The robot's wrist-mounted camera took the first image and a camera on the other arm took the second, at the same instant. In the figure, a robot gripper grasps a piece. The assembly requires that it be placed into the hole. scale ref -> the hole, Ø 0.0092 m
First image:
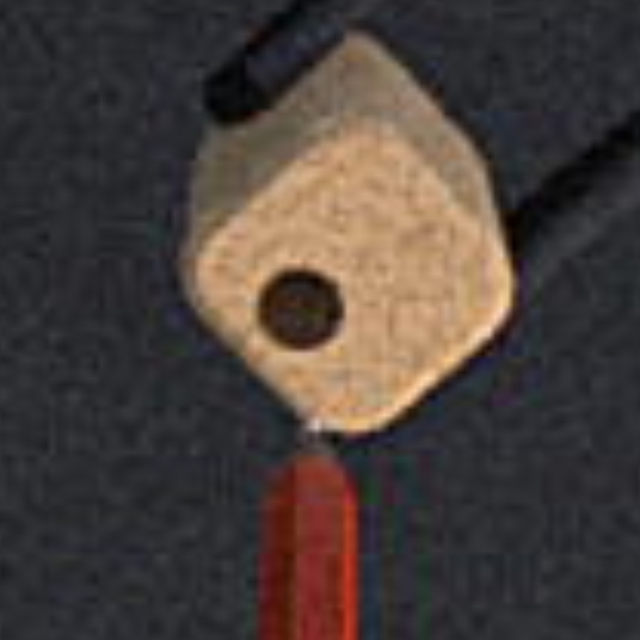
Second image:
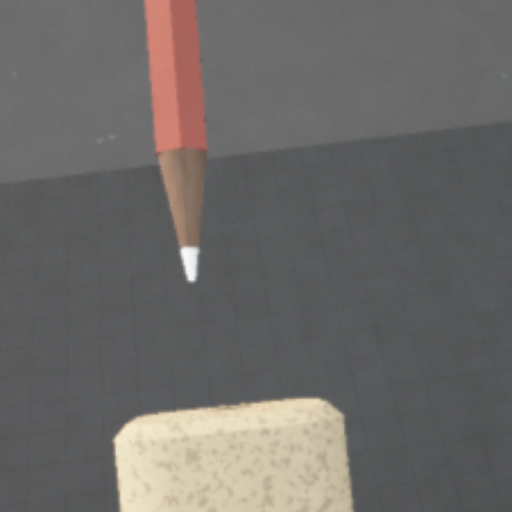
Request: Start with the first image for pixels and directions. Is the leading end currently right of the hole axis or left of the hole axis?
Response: Right
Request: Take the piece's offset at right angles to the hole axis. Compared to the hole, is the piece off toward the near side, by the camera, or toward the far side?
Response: Toward the far side, 5 mm.
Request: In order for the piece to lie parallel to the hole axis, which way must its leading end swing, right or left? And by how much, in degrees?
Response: 0.9° left
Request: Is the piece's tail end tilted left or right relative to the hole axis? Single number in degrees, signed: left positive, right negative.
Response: 0.9
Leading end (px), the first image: (311, 424)
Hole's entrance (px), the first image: (300, 310)
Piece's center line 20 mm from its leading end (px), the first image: (308, 502)
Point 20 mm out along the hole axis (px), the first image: (300, 377)
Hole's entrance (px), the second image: (236, 407)
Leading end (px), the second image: (192, 280)
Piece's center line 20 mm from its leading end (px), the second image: (181, 146)
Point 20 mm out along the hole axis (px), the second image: (222, 269)
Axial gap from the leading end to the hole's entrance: 19 mm
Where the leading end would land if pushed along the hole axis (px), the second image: (204, 410)
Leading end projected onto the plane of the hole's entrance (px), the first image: (310, 357)
